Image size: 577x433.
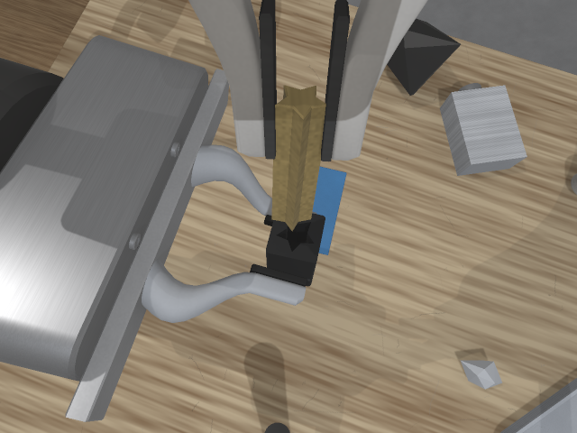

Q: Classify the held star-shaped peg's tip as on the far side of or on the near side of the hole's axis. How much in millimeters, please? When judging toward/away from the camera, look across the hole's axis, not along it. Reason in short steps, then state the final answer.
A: Tip at [291, 214], hole at [296, 233]
Gap along the axis ≈ 15.4 mm
Pushed straight in, it lands at [289, 237]
Its miss has a component of 4.5 px to the near side
Scale that way ≈ 2.84 px/mm
Offset = 4.5 / 2.84 = 1.6 mm
Final answer: Near side, 1.6 mm
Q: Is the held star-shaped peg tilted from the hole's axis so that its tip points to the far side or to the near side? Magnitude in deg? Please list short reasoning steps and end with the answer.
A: If it were straight, the held star-shaped peg would be seen about 28° from end-on
It's seen about 35° from end-on
Its rear end leans 35 - 28 = 7° to the far side, so its tip points to the near side
Final answer: Near side, 7°
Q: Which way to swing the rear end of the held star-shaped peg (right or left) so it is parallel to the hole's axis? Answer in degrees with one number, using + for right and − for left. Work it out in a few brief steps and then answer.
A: Tip at [291, 214]
30 mm back along its center line: [298, 137]
If it were straight, that would be at [295, 150]
The difference has a component of 1.2 px right
At about 4.54 px/mm, that's 1.2 / 4.54 = 0.3 mm
Its rear end leans asin(0.3 / 30) = 1° that way, so its tip points left
Final answer: -1
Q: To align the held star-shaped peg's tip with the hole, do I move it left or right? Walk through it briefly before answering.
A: Tip at [291, 214], hole at [296, 233]
Gap along the axis ≈ 15.4 mm
Pushed straight in, it lands at [289, 237]
Its miss has a component of 6.4 px left
Scale that way ≈ 3.13 px/mm
Offset = 6.4 / 3.13 = 2.0 mm
Final answer: Right
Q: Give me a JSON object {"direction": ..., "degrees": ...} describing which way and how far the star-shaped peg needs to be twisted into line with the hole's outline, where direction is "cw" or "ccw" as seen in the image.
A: {"direction": "cw", "degrees": 15}
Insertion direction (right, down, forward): [-0.03, 0.47, 0.88]
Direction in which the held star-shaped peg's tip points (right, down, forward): [-0.05, 0.57, 0.82]
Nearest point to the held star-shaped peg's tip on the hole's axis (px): [298, 210]
